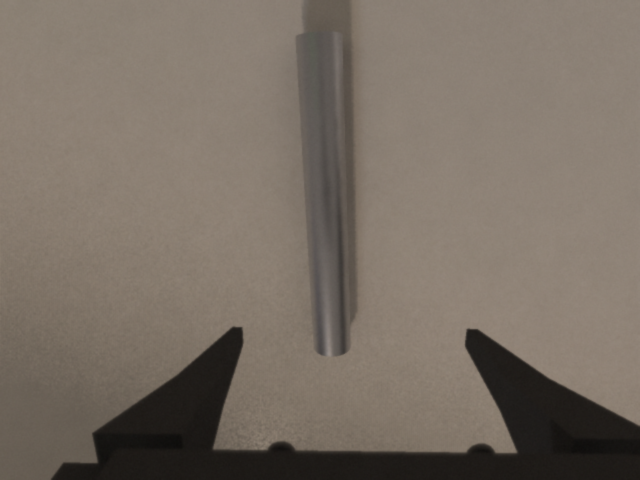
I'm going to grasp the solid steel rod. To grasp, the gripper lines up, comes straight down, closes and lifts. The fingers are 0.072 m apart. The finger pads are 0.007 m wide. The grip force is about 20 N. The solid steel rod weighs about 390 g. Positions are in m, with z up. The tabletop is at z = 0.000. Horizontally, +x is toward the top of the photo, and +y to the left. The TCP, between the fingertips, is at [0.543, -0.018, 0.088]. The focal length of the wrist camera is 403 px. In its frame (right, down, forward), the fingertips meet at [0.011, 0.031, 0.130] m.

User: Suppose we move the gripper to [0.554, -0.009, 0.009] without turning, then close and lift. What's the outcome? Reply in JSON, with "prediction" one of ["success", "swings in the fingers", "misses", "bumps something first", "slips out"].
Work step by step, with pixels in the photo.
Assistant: Open fingertips: [254, 235] and [397, 236]
Their height above the table: 0.009 m
Way in: clear.
The fingers overlap it by 0.011 m from their tips.
Width at the pads: 0.020 m
Once gripped, the pads press on it head-on.
Weight: about 390 g
Center of mass: [326, 208], 0.014 m horizontally from the middle of where it's gripped
The pads can hold that.
Answer: {"prediction": "success"}
